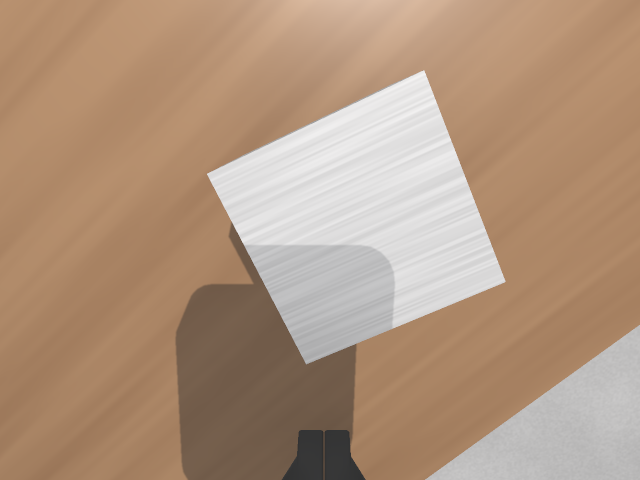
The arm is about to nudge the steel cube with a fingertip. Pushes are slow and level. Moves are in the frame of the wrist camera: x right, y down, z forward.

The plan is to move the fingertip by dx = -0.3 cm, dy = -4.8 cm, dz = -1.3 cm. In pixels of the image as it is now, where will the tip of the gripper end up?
[307, 232]

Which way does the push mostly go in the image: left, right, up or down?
up

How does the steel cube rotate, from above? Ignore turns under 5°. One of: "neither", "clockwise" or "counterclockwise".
clockwise

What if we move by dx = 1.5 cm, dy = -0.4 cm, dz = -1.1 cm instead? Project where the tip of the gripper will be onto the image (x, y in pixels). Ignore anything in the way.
[402, 457]
